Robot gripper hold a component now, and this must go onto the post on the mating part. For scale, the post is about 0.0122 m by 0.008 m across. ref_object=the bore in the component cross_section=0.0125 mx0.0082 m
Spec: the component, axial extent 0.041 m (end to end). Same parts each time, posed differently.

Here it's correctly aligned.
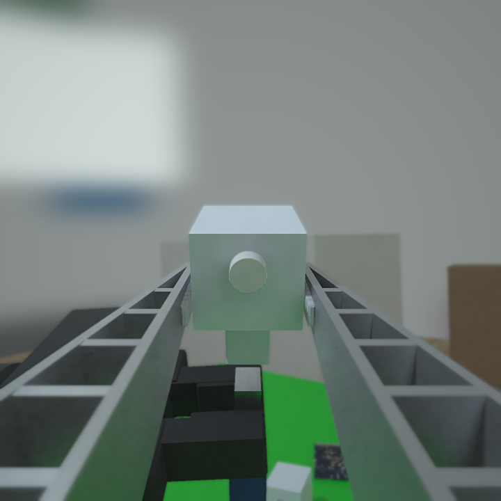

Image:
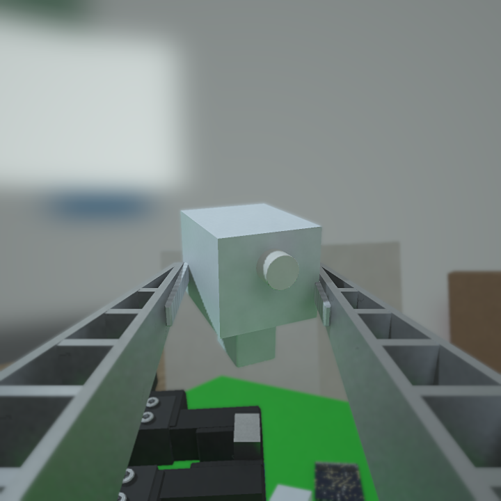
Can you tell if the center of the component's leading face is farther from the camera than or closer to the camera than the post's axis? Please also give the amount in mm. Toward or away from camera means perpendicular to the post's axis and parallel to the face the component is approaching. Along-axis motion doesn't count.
farther, 4.0 mm
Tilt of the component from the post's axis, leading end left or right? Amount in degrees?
0°
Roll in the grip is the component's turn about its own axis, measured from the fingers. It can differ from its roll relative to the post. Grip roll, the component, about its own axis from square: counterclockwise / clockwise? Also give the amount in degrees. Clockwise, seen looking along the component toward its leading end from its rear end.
counterclockwise, 24°
